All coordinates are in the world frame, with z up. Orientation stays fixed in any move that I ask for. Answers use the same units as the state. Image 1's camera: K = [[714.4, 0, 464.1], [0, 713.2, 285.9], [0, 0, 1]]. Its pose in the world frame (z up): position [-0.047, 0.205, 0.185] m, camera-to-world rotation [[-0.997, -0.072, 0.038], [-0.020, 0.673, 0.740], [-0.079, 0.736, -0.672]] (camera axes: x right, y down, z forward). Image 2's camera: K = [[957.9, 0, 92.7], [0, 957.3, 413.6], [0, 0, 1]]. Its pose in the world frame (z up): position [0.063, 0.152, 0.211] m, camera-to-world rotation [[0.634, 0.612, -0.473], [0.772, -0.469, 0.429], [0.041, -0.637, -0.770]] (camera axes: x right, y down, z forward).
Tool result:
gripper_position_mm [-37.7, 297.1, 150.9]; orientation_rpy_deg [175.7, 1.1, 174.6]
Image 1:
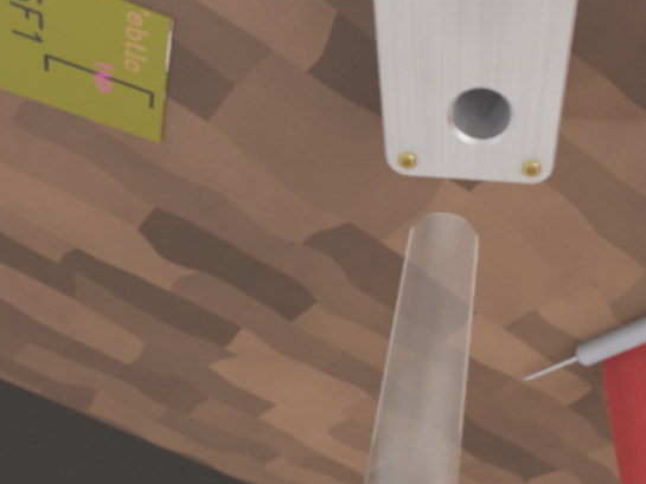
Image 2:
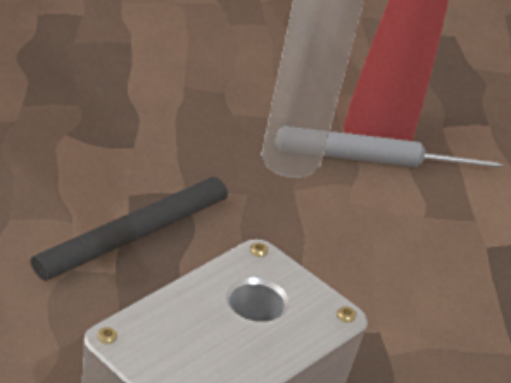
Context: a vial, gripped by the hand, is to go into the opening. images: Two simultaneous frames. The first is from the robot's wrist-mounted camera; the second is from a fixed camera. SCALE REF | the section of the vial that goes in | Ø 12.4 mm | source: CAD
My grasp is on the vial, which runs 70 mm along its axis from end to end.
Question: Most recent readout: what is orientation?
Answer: [175.7, 1.1, 174.6]
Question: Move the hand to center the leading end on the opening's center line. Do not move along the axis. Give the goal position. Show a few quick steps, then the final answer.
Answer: Now at [-37.7, 297.1, 150.9]
Move by [-3.9, 5.5, 0.0]
x: -37.7 - 3.9 = -41.6
y: 297.1 + 5.5 = 302.6
z: 150.9 + 0.0 = 150.9
Answer: [-41.6, 302.6, 150.9]
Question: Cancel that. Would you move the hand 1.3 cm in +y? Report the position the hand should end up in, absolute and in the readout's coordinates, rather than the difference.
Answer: [-37.7, 310.1, 150.9]
